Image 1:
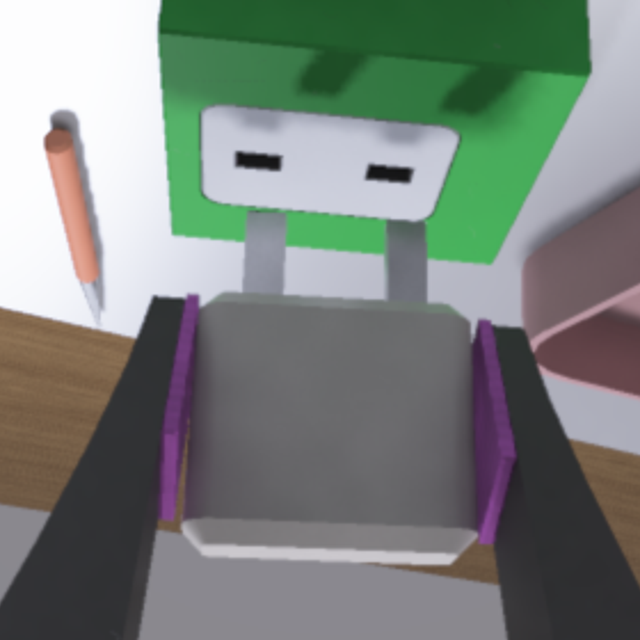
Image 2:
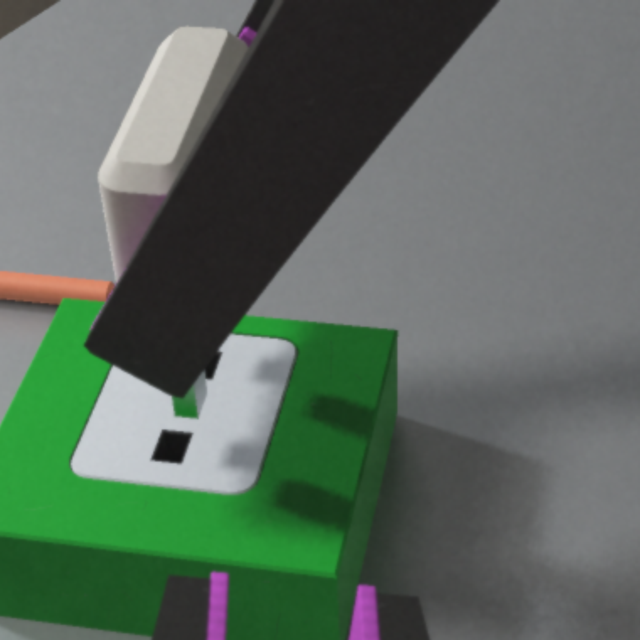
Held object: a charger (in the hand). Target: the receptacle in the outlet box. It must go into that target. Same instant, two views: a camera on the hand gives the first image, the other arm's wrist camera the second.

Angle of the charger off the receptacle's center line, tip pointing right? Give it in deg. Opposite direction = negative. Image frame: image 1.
-2
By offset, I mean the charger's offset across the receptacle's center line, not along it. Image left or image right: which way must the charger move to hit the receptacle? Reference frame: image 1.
Image left
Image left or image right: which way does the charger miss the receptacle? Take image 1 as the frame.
Image right
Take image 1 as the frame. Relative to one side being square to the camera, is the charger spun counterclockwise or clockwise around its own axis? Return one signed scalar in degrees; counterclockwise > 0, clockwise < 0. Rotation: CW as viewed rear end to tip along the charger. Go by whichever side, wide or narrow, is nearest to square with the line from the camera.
-5
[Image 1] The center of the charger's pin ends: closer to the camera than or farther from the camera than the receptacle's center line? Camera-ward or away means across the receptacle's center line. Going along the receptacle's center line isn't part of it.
closer
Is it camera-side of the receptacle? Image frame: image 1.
Yes.
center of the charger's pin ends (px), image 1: (335, 219)
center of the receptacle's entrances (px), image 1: (324, 167)
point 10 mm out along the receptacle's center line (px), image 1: (320, 220)
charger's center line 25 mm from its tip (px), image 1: (332, 369)
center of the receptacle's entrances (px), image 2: (187, 404)
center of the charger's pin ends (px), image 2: (207, 361)
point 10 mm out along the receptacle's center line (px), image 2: (182, 360)
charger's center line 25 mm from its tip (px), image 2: (193, 243)
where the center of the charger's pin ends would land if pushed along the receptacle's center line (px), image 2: (213, 415)
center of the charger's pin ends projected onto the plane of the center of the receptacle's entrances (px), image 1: (340, 153)
